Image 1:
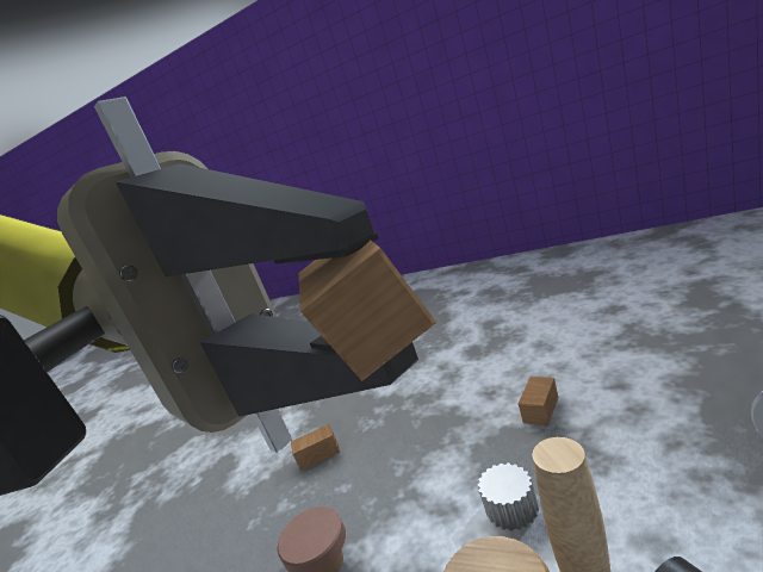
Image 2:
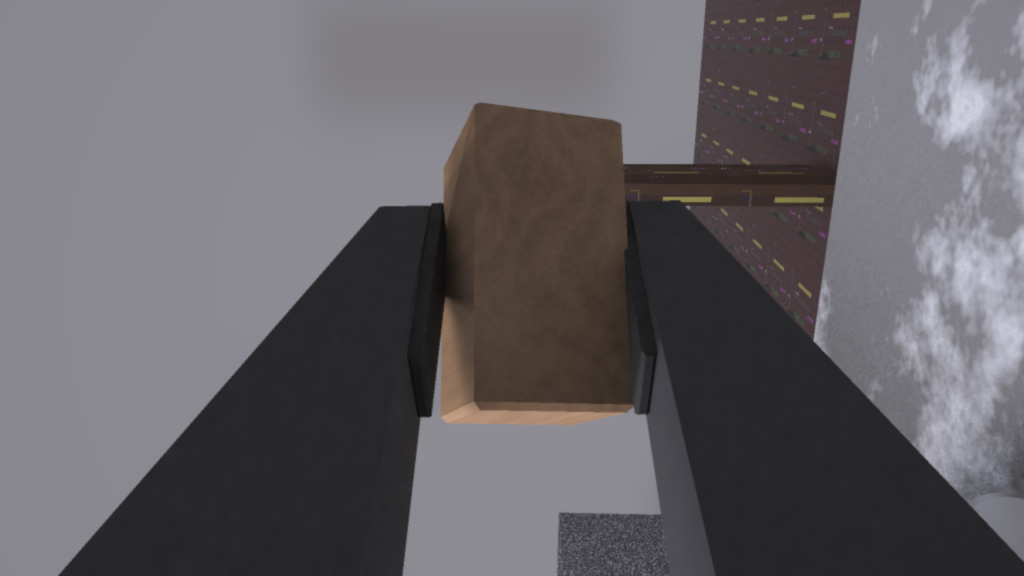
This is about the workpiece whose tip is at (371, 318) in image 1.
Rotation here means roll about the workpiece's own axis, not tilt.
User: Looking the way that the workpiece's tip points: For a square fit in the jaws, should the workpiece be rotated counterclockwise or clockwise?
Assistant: Counterclockwise

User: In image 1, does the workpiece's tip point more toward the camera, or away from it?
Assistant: Toward
